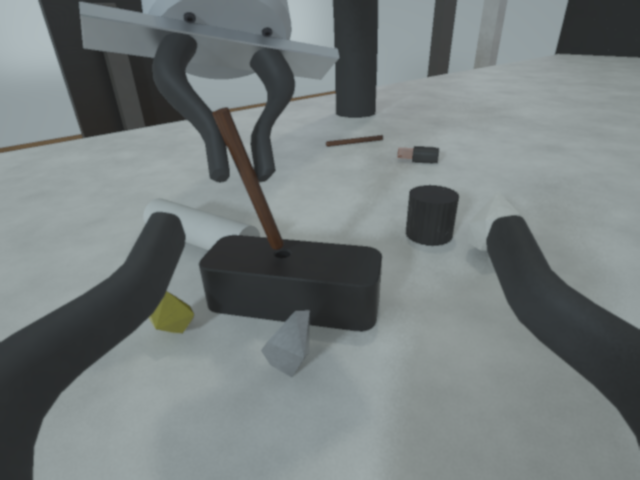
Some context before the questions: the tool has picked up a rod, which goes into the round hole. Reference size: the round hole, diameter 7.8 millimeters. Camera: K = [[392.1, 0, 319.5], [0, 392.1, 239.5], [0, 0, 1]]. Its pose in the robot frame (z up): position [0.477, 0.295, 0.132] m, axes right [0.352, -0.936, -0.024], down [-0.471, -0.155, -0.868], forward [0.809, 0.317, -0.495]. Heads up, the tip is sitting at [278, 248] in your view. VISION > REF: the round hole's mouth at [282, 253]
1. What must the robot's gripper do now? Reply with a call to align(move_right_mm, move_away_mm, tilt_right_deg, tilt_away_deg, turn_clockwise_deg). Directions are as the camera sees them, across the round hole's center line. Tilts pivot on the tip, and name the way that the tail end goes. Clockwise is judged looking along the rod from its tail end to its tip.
align(1.6, 0.0, 15, 6, 0)
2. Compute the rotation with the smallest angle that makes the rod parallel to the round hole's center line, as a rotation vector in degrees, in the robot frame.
[10, 12, 0]
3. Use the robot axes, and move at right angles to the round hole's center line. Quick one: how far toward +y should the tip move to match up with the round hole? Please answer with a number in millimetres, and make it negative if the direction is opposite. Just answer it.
-1.4
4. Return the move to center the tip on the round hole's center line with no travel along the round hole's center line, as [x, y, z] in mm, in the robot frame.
[0.7, -1.4, 0.0]
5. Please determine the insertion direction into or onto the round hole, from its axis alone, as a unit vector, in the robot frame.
[0.00, 0.00, -1.00]
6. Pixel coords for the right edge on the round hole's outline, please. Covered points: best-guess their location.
[290, 252]
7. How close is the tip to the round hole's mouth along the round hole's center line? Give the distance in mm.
3.2 mm
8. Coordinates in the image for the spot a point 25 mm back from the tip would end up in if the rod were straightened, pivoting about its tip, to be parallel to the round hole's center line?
[274, 202]
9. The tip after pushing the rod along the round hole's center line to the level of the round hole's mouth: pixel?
[279, 253]
